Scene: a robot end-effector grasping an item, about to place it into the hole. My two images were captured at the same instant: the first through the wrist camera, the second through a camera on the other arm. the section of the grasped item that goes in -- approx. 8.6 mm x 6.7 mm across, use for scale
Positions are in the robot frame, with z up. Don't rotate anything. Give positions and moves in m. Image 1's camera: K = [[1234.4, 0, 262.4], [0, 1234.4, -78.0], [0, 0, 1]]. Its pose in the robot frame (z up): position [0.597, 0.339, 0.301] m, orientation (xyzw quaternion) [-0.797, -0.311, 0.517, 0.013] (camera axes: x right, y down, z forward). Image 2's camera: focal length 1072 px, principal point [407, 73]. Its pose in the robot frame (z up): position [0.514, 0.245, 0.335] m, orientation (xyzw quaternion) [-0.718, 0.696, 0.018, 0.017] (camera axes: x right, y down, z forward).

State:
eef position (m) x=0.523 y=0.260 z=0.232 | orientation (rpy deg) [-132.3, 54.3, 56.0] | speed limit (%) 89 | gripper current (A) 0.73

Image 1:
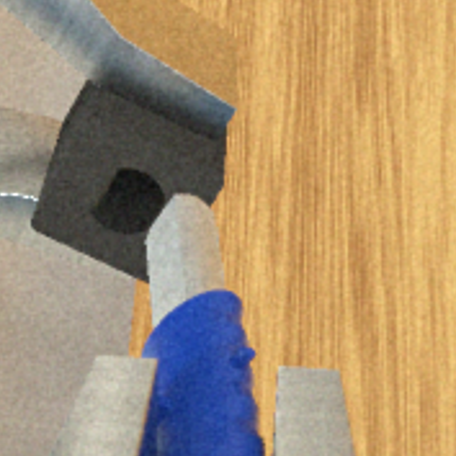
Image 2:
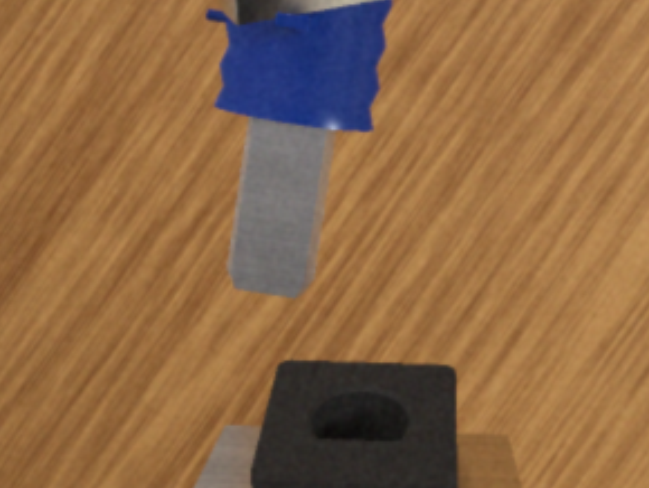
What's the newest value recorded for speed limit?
89%
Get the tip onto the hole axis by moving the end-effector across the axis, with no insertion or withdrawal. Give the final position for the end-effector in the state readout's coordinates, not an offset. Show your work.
Now at x=0.523 y=0.260 z=0.232
Move by x=-0.001 y=-0.009 z=0.003
x: 0.523 - 0.001 = 0.522
y: 0.260 - 0.009 = 0.251
z: 0.232 + 0.003 = 0.235
Answer: x=0.522 y=0.251 z=0.235
